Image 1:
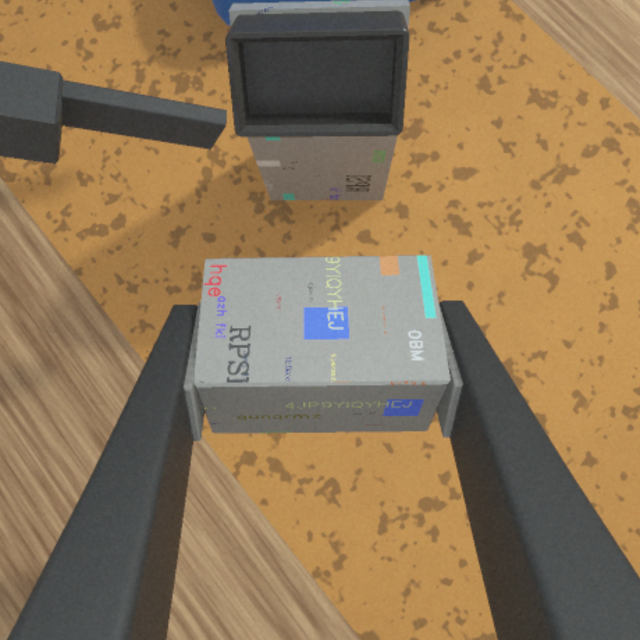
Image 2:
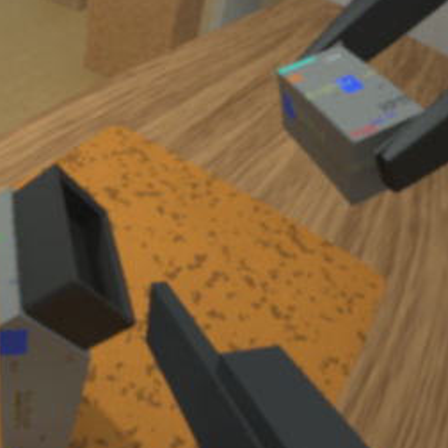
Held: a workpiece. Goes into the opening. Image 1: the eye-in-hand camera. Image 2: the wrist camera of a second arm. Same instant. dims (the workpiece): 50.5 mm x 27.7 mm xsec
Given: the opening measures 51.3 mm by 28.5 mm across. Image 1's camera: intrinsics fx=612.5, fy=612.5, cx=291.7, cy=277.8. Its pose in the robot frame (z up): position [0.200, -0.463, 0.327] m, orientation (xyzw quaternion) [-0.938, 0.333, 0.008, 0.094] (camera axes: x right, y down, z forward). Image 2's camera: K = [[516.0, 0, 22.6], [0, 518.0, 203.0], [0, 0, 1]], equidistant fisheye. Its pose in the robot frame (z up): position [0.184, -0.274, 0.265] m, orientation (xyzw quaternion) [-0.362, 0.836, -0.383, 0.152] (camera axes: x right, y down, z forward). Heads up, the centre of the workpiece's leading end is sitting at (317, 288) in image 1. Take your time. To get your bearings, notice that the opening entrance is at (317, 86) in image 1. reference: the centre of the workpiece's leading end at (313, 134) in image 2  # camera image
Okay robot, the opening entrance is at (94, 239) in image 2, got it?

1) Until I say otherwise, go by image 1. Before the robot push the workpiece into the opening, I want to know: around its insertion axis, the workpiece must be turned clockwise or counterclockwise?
Counterclockwise

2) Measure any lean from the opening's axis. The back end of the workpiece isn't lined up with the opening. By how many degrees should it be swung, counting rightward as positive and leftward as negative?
-5°

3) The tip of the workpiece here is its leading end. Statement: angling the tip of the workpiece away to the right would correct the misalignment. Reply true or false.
true

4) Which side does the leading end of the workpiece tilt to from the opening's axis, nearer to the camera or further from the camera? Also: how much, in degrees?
nearer, 18°

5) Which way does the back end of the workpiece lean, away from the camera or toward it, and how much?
Away from the camera, 18 degrees.

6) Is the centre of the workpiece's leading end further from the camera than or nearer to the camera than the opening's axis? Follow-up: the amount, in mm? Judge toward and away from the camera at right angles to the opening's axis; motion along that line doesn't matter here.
further, 18.1 mm

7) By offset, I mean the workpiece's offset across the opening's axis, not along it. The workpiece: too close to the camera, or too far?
Too far

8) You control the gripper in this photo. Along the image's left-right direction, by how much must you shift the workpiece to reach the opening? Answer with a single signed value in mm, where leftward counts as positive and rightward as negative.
+4.4 mm
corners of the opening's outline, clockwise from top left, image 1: (237, 44), (397, 41), (392, 126), (244, 127)
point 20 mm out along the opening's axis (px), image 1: (314, 110)
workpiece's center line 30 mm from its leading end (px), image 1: (320, 405)
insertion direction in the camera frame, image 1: [0.07, -0.61, 0.79]
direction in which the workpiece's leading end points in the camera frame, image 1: [0.00, -0.83, 0.56]
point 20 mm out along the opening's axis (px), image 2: (141, 210)
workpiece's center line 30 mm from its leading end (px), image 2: (377, 107)
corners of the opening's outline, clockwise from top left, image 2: (61, 172), (104, 212), (130, 314), (81, 276)
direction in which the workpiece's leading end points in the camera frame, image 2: [-0.92, 0.36, 0.17]
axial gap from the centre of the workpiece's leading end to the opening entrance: 85.2 mm
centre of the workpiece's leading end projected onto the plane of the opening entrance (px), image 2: (120, 258)
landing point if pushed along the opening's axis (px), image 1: (326, 137)
